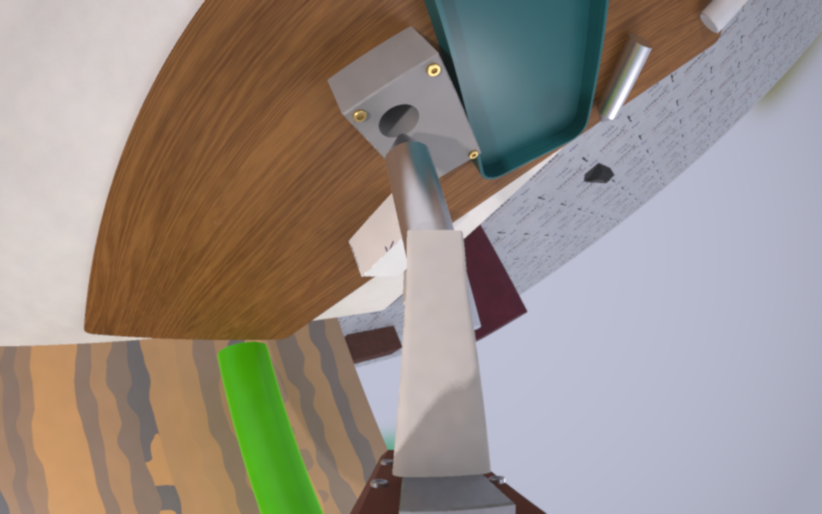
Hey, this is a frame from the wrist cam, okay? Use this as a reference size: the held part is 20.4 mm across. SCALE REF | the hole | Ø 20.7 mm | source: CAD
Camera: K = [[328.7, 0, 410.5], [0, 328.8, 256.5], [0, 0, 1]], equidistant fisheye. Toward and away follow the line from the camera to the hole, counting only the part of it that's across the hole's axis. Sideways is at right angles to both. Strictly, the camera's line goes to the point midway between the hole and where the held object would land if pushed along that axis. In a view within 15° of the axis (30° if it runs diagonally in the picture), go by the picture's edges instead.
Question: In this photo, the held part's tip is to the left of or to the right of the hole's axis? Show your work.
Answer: Leading end at (402, 137), hole at (399, 121)
Gap along the axis ≈ 9.1 mm
Pushed straight in, it lands at (395, 125)
Its miss has a component of 5.2 px to the left
Scale that way ≈ 2.09 px/mm
Offset = 5.2 / 2.09 = 2.5 mm
Answer: left

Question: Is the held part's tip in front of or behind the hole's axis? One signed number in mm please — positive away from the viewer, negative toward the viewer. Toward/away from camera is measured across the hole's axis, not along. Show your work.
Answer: Leading end at (402, 137), hole at (399, 121)
Gap along the axis ≈ 9.1 mm
Pushed straight in, it lands at (395, 125)
Its miss has a component of 1.4 px away from the viewer
Scale that way ≈ 1.45 px/mm
Offset = 1.4 / 1.45 = 1.0 mm
Answer: 1.0

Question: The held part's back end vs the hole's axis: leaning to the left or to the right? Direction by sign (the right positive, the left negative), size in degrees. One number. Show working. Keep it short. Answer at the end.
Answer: Leading end at (402, 137)
30 mm back along its center line: (416, 189)
If it were straight, that would be at (428, 184)
The difference has a component of 13.6 px to the left
At about 2.42 px/mm, that's 13.6 / 2.42 = 5.6 mm
Its back end leans asin(5.6 / 30) = 11° that way, so its leading end points to the right
Answer: -11
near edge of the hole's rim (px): (391, 107)
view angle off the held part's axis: 48°
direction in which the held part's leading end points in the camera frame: [-0.21, -0.91, 0.36]
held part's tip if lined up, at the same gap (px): (406, 133)
